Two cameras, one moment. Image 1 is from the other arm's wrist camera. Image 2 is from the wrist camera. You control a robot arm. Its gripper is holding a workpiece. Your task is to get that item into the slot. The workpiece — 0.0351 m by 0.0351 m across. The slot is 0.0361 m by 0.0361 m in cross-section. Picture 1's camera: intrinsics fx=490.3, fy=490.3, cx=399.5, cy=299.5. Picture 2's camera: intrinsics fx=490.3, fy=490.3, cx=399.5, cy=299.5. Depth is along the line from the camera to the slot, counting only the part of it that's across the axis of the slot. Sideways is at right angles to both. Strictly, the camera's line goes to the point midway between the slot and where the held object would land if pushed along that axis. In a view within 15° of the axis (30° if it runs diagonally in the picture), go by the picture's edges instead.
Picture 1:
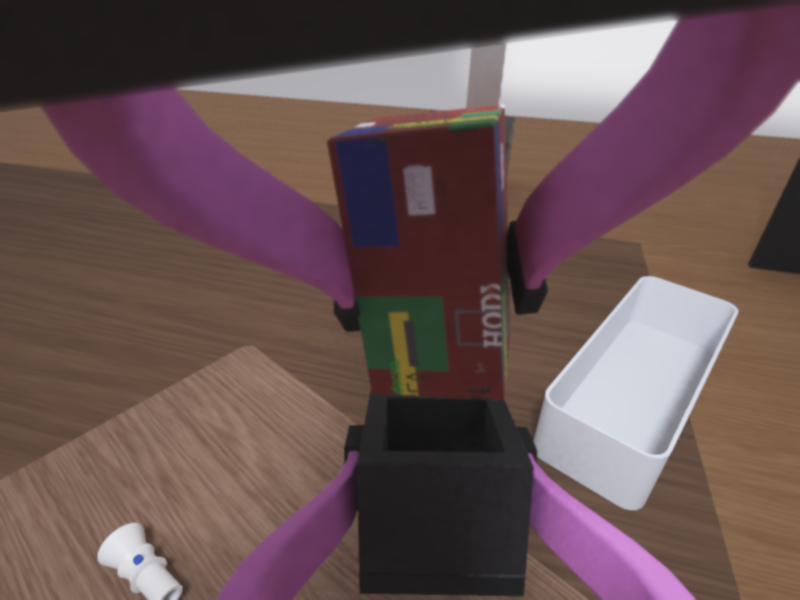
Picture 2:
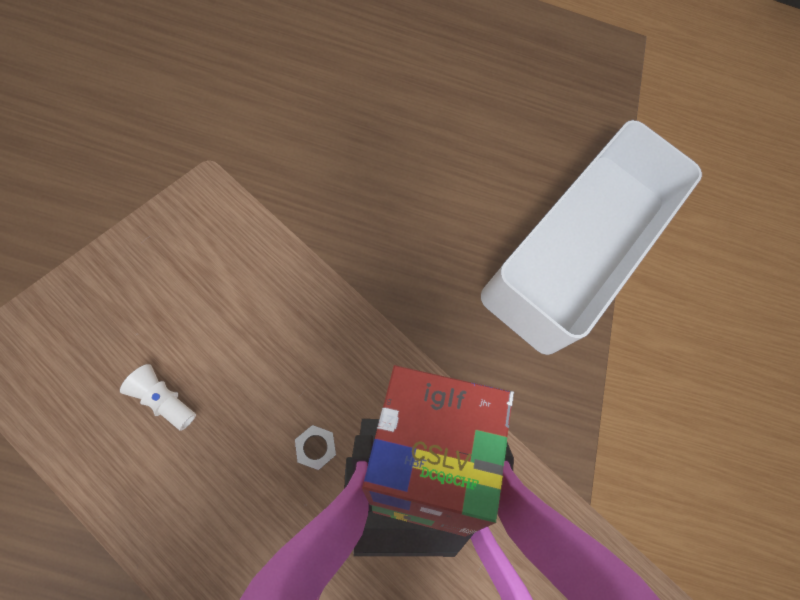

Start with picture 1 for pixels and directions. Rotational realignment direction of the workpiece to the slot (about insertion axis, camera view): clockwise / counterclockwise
counterclockwise
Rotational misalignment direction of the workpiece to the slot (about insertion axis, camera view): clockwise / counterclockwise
clockwise
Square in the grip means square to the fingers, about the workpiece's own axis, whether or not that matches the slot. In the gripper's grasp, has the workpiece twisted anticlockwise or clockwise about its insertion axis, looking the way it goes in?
Clockwise
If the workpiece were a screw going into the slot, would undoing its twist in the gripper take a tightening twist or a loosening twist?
It would take a loosening twist of 14 degrees.
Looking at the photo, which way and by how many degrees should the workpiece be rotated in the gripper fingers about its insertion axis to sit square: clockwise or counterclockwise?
counterclockwise, 14°
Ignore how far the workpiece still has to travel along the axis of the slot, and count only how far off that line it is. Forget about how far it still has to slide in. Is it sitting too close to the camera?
Yes
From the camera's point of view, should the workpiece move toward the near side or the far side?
Toward the far side.
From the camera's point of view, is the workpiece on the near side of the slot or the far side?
The near side.
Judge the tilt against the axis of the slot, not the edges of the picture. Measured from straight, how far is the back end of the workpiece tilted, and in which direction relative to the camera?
13°, toward the camera
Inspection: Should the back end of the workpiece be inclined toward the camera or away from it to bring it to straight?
The back end should be inclined 13° away from the camera.
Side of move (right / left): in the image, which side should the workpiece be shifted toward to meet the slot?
Left
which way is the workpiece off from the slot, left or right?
right
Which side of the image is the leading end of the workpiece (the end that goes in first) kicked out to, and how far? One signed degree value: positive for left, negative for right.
-6°
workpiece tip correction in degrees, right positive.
-6
